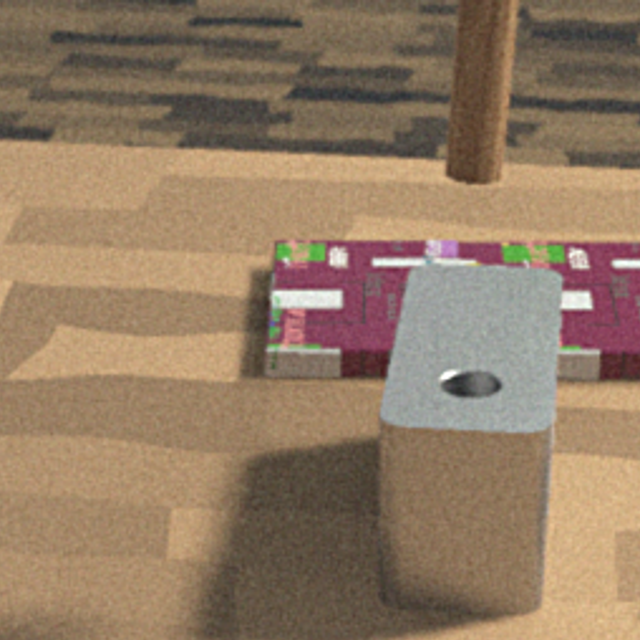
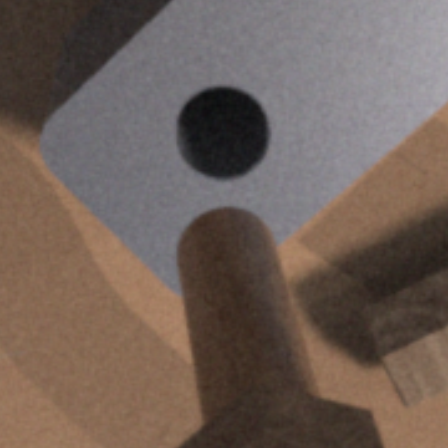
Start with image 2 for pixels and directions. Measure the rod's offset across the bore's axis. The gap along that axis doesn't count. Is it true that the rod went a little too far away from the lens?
No
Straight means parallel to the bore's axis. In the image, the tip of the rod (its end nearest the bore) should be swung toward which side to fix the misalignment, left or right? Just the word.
right
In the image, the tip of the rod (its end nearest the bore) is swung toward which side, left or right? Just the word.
left
